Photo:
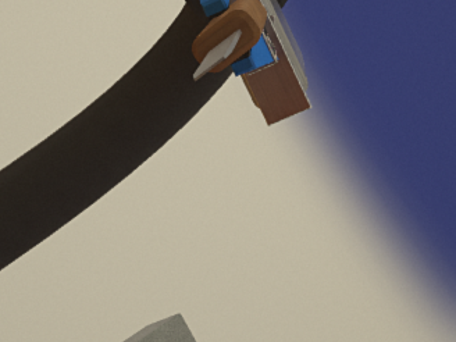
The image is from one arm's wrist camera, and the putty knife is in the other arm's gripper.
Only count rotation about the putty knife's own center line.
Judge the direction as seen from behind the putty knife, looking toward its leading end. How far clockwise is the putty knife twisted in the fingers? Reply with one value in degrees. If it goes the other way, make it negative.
13
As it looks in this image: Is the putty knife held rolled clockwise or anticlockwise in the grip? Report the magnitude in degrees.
13° anticlockwise
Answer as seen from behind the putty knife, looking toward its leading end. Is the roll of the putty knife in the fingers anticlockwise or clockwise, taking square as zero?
Clockwise
